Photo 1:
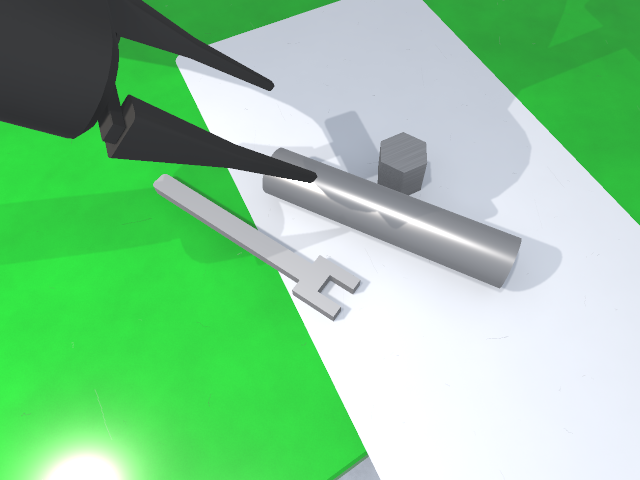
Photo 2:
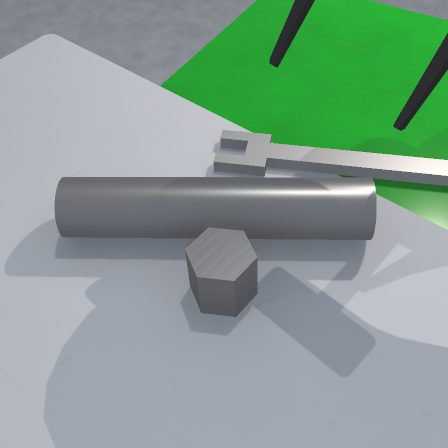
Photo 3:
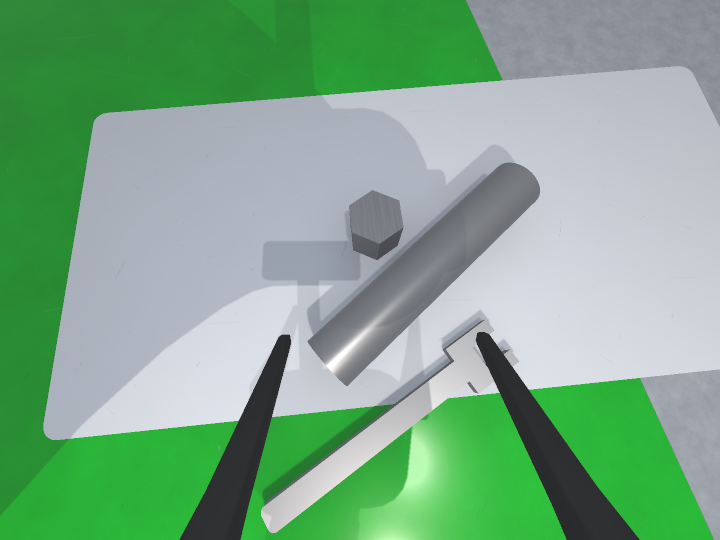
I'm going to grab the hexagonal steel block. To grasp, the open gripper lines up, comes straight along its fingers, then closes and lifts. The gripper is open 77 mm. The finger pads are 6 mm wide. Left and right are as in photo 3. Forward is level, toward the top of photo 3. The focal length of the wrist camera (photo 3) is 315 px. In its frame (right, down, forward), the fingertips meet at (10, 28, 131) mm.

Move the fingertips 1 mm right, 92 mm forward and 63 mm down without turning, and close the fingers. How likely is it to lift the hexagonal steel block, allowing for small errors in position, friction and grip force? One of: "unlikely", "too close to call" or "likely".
likely

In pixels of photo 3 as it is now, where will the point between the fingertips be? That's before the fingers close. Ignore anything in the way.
(375, 207)

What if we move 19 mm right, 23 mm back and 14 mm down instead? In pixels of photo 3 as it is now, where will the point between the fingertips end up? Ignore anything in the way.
(426, 394)

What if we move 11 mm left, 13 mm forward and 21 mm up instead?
(356, 296)

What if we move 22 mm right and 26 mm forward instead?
(431, 276)
